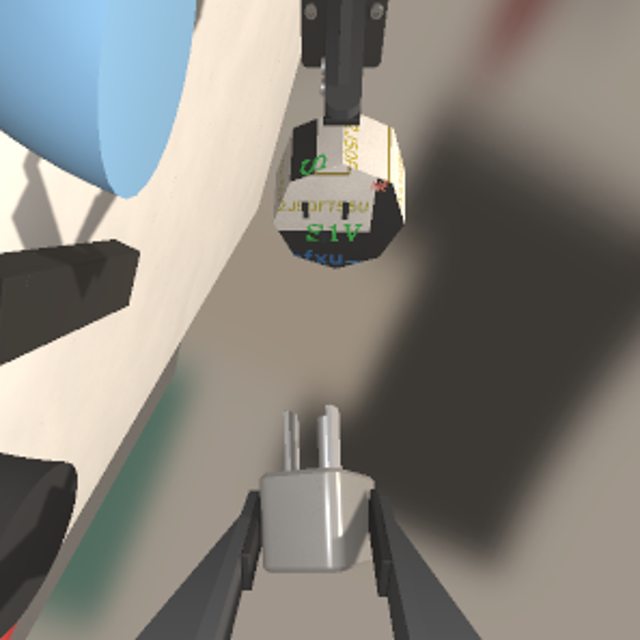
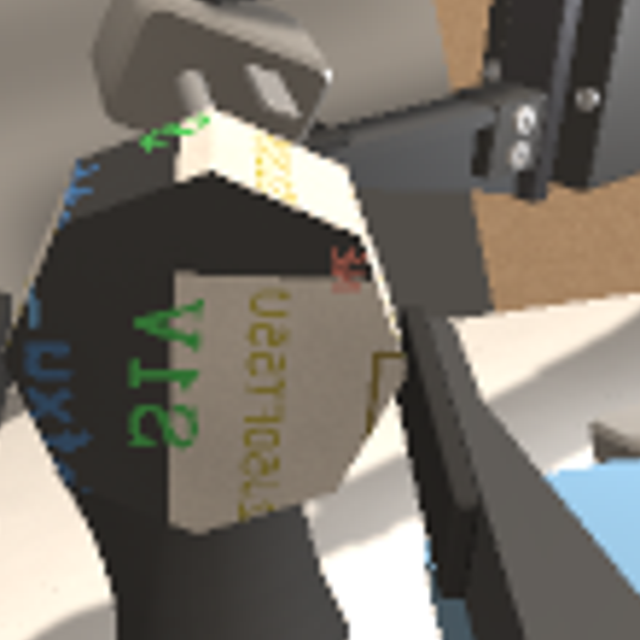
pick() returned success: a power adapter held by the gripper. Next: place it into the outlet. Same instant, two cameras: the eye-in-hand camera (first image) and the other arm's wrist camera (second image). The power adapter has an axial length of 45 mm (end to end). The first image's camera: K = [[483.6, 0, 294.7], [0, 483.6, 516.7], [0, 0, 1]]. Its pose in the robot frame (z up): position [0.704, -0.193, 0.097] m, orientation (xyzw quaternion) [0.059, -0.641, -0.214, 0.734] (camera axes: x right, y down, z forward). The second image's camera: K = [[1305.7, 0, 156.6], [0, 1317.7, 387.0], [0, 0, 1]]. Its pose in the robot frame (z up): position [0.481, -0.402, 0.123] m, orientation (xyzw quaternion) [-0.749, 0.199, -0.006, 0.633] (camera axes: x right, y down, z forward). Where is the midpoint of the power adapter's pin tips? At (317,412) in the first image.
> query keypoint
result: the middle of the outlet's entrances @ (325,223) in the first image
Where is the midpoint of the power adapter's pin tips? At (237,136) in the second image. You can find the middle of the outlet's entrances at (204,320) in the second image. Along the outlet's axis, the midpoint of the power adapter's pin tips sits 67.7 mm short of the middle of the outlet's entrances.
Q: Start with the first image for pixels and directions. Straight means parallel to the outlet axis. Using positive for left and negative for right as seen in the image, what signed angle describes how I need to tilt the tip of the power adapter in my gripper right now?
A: -5°

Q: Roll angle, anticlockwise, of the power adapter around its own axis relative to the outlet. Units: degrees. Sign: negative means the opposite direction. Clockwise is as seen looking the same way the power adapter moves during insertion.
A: 22

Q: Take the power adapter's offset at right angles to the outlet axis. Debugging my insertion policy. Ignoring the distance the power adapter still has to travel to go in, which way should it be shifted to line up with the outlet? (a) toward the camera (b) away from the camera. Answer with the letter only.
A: b

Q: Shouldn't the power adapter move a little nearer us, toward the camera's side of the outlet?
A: No

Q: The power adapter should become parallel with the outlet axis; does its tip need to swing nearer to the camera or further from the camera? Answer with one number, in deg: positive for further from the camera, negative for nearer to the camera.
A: 10

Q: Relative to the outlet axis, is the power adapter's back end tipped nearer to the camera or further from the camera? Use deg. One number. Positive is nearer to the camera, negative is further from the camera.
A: -10
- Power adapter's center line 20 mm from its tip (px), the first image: (320,480)
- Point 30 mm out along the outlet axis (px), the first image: (321,305)
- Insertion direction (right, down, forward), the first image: [0.05, -0.98, 0.19]
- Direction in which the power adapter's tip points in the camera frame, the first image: [-0.04, -1.00, 0.02]
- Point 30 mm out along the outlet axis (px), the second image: (207,224)
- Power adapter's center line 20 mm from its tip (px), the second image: (217,91)
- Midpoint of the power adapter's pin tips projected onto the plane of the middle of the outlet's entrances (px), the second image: (240,319)
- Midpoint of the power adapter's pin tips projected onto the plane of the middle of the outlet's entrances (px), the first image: (326,212)

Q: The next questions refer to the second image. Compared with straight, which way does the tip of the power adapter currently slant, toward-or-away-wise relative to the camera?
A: Away from the camera

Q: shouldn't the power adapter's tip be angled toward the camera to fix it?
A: yes
